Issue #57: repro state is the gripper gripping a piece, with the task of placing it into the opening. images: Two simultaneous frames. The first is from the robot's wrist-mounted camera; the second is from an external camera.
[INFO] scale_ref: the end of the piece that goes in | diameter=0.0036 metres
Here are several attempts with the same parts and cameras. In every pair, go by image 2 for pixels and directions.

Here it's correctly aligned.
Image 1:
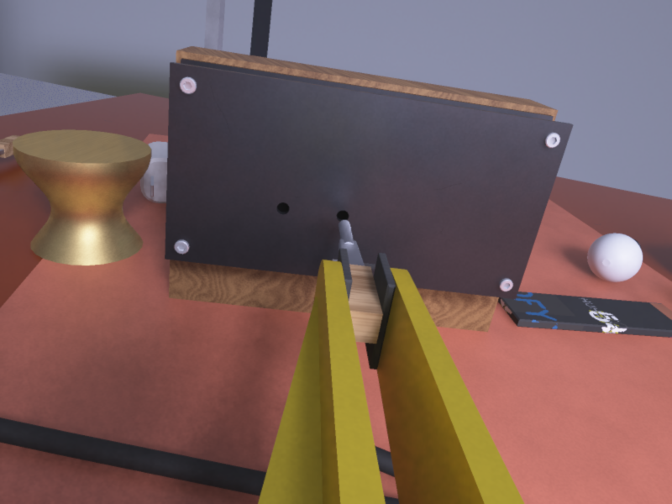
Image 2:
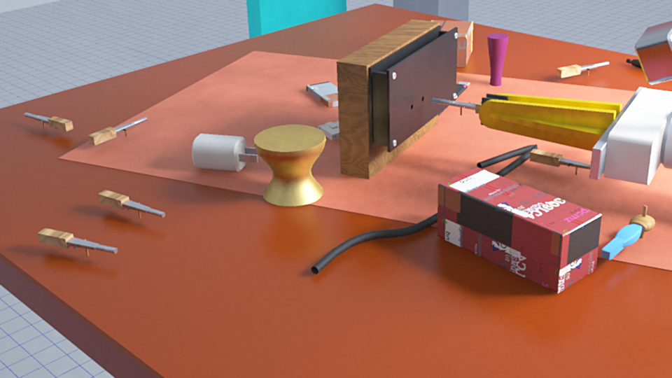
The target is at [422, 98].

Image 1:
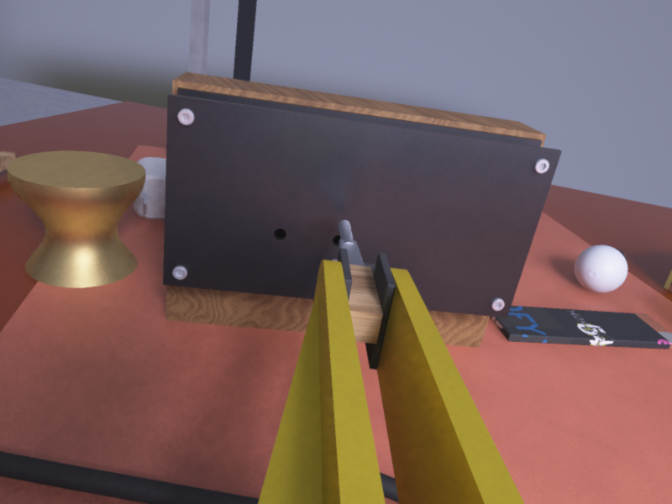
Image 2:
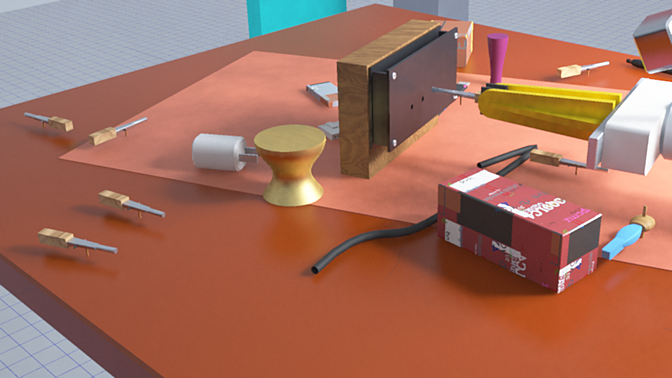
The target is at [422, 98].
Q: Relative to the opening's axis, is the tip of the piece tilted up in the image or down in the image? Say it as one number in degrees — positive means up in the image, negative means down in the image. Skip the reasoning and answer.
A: 1
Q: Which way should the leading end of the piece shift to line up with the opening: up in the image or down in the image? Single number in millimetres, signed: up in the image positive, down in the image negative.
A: -8
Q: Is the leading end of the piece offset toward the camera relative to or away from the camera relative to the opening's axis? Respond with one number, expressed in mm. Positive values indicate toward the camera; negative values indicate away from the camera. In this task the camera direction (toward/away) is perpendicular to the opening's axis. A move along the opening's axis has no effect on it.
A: 3

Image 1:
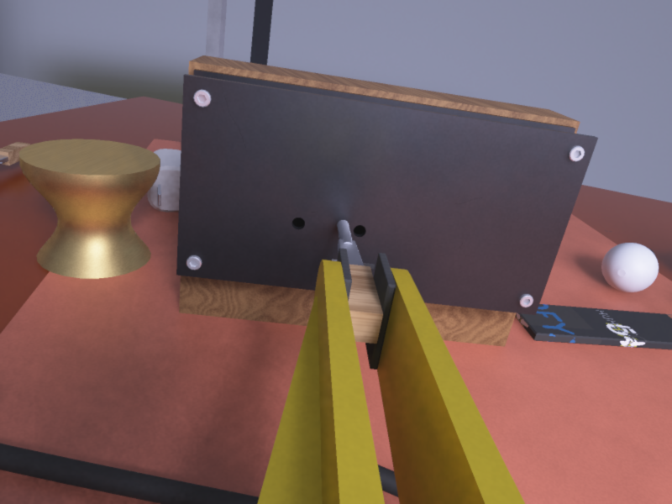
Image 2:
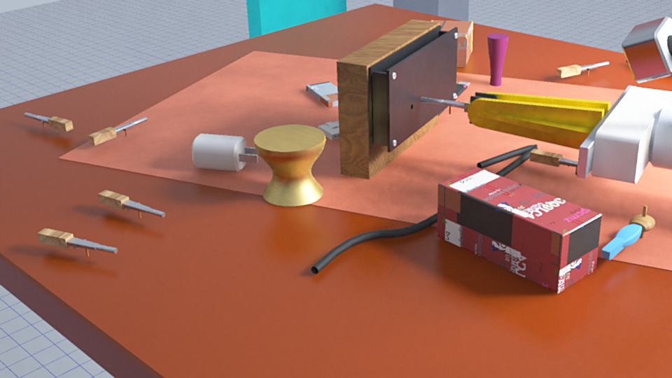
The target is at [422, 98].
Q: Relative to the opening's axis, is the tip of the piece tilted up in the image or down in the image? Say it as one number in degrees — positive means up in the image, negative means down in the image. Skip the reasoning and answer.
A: 0
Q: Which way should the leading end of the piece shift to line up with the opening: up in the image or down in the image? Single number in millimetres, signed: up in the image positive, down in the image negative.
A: 0
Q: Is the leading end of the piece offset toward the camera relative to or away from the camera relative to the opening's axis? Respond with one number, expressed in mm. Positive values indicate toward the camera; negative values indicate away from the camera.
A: 6

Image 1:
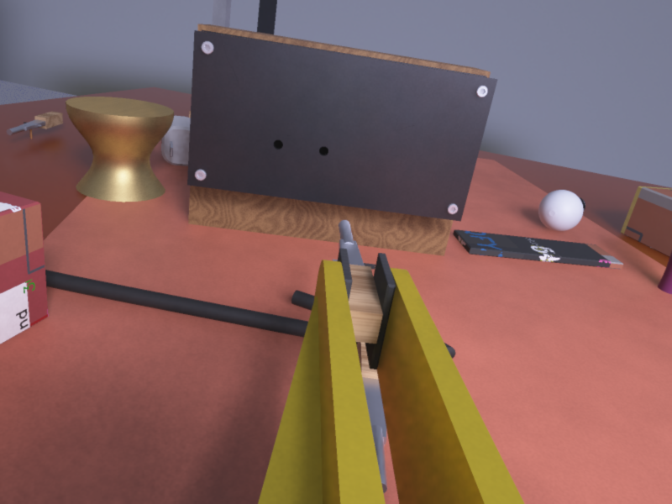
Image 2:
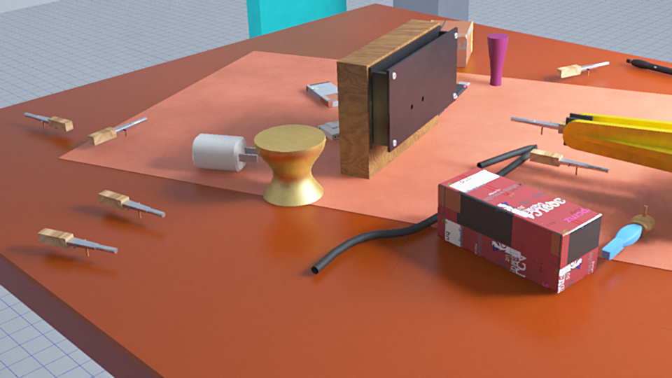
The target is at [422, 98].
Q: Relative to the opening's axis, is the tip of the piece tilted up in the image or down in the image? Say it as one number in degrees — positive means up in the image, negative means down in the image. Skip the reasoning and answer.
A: 1
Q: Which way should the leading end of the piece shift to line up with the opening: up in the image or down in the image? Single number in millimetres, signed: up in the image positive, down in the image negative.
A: 5
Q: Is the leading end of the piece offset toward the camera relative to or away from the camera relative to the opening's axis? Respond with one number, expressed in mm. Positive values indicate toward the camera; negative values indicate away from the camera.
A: -8

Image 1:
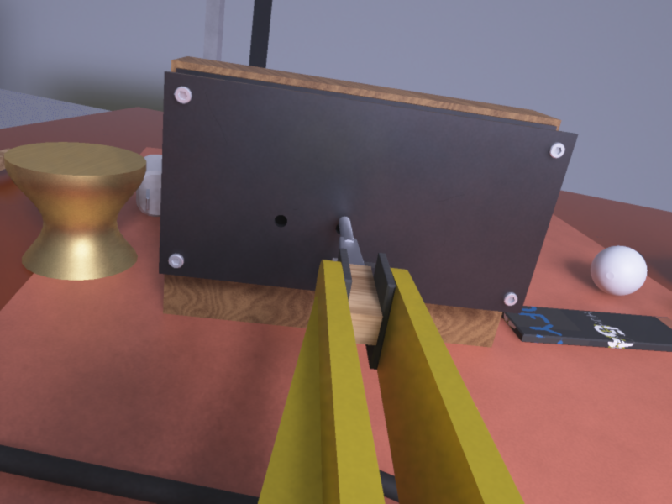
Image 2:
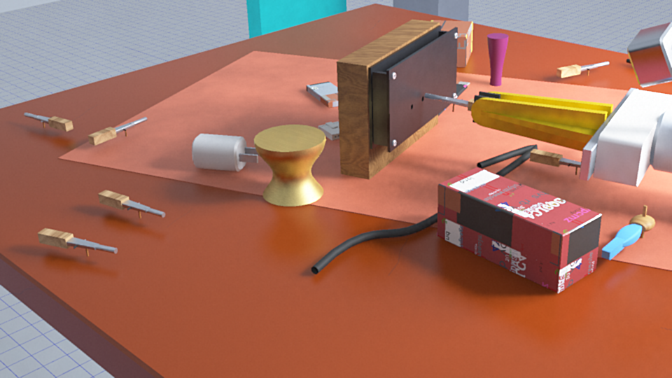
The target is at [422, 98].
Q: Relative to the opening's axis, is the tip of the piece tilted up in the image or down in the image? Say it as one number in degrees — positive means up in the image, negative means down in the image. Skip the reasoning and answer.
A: 3
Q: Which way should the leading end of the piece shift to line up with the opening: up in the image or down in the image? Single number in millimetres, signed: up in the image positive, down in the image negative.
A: -3
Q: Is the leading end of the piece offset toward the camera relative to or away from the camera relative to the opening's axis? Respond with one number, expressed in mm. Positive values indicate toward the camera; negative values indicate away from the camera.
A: 1
